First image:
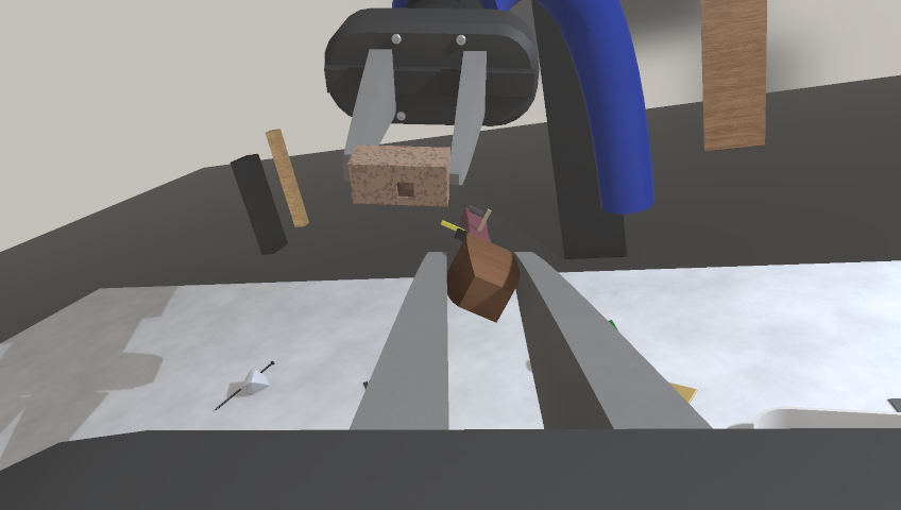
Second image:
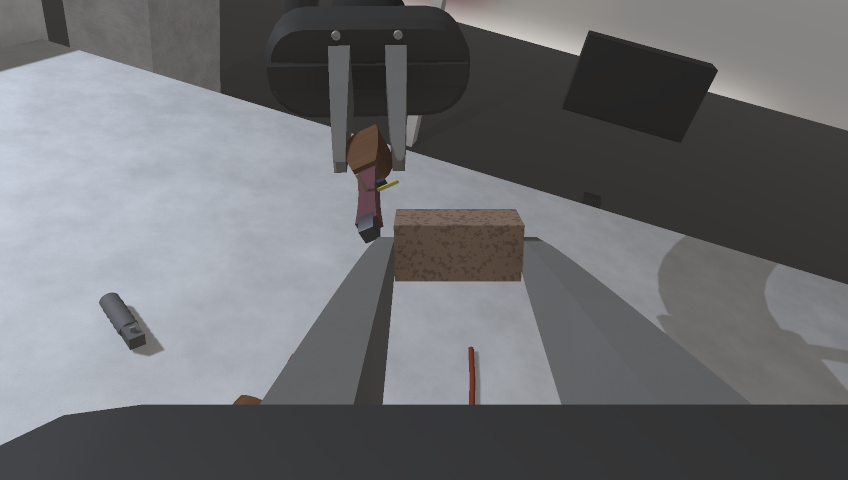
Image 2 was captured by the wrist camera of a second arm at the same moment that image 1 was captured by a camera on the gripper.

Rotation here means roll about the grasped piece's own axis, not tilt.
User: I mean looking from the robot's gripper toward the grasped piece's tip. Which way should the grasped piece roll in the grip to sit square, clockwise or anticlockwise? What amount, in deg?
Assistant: 25° anticlockwise

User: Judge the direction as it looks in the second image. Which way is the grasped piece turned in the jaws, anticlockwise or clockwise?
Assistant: Anticlockwise

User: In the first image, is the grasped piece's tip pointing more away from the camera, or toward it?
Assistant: Away

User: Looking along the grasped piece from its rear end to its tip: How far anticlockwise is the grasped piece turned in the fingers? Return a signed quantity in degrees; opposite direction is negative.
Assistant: -25

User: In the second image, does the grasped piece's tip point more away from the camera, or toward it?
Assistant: Toward

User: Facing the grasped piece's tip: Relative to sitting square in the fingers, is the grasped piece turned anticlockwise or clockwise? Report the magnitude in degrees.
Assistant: 25° anticlockwise
